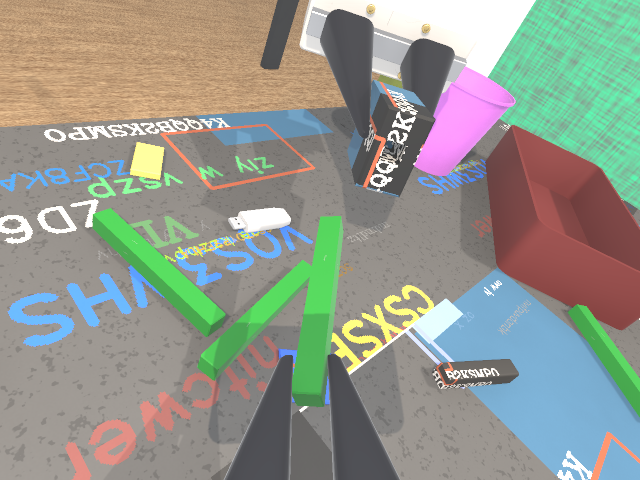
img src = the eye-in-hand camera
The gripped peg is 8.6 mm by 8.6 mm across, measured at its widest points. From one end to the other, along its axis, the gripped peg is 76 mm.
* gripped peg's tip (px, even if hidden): (332, 223)
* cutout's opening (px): (393, 152)
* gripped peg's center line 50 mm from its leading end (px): (318, 324)
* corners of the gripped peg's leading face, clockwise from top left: (321, 216), (340, 216), (342, 230), (324, 230)
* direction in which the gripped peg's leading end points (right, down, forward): [0.12, -0.70, 0.70]
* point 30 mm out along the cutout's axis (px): (406, 182)
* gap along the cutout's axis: 31 mm
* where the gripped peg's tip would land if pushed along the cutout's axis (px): (328, 189)
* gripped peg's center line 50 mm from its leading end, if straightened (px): (341, 307)
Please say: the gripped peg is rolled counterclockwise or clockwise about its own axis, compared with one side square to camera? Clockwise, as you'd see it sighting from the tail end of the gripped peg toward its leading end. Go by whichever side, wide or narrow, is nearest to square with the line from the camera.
counterclockwise
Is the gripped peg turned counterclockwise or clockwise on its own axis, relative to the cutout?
counterclockwise
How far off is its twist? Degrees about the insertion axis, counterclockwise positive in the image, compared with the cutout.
+25
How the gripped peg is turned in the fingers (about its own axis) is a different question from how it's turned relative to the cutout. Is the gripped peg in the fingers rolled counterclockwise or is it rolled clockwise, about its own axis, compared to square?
counterclockwise
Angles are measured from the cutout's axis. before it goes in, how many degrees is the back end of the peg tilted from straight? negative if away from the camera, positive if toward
-8°
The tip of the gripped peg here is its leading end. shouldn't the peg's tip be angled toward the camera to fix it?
no
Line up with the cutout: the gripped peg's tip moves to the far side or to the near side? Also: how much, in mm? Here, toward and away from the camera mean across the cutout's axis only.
near side, 9 mm
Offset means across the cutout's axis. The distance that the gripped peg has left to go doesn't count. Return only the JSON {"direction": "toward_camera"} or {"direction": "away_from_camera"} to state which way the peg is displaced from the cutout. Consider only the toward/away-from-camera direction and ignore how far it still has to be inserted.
{"direction": "away_from_camera"}
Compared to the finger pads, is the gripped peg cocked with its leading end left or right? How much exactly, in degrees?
right, 8 degrees
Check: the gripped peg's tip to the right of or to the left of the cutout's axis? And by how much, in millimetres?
left, 33 mm
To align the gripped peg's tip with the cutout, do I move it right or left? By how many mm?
right, 33 mm
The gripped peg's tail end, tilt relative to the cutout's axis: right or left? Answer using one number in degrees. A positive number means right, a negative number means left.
-11
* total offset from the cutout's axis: 34 mm
